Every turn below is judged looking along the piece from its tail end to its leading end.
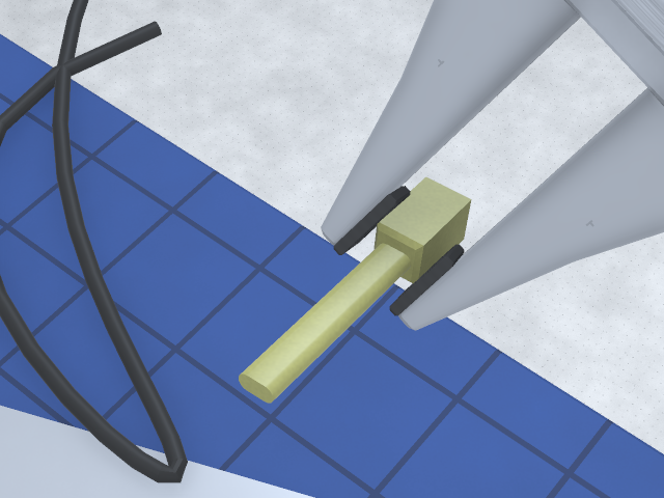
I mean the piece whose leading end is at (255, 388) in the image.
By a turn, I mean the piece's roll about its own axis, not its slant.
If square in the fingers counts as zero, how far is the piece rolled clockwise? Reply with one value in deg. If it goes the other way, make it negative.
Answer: 27
